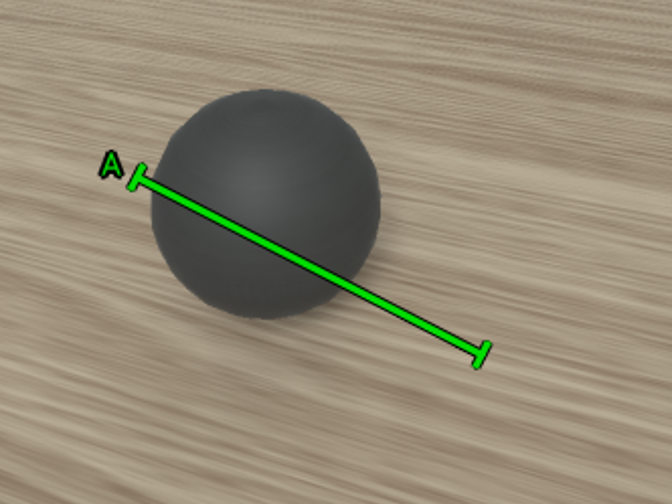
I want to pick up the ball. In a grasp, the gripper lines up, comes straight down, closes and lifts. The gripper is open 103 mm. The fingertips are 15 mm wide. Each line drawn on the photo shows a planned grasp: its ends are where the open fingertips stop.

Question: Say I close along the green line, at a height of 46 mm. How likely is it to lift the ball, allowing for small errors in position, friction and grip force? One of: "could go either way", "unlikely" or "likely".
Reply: unlikely
